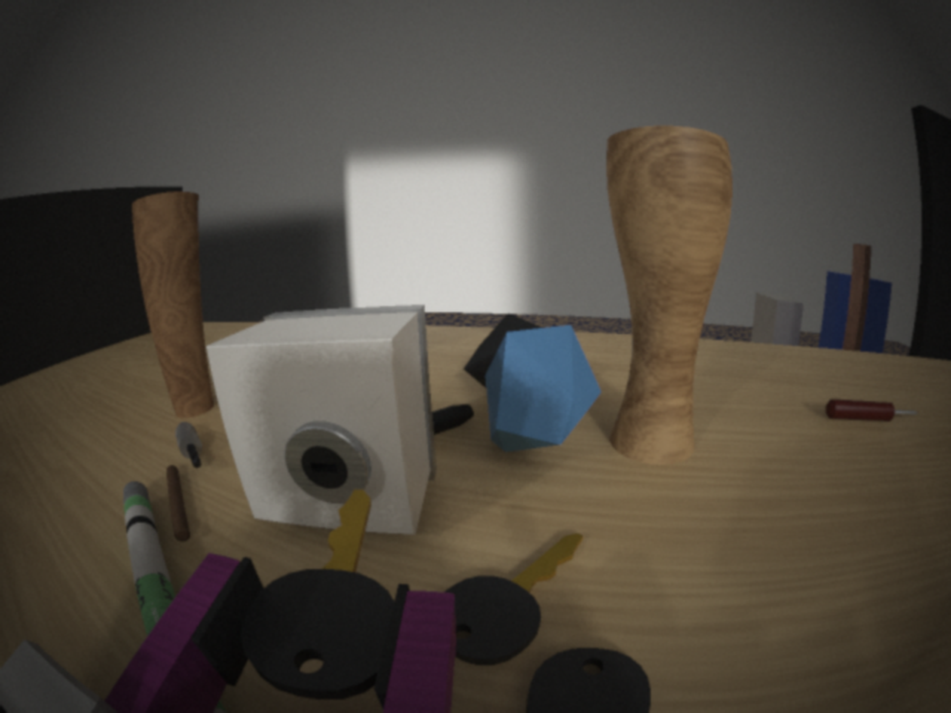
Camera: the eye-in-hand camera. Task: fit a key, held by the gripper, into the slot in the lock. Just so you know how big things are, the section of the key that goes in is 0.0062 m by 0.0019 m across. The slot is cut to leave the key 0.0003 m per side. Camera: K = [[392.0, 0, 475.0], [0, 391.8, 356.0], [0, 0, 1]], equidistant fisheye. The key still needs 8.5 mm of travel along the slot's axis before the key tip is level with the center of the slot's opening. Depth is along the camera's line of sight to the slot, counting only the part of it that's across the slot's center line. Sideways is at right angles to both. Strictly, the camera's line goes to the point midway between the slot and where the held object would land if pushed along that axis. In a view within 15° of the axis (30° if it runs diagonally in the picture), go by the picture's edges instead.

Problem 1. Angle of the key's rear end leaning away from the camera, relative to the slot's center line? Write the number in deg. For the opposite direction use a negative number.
-4
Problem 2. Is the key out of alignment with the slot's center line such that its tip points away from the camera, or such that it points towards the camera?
Away
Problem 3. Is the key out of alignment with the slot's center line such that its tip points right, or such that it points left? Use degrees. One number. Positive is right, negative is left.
-4
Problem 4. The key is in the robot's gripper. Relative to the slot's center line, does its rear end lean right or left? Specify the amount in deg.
4° right
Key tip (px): (359, 492)
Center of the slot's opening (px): (324, 468)
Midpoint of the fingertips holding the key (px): (328, 598)
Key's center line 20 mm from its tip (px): (340, 556)
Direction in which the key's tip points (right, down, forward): [-0.08, -0.26, 0.96]
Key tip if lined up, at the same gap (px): (311, 487)
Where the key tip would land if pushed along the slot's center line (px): (369, 471)
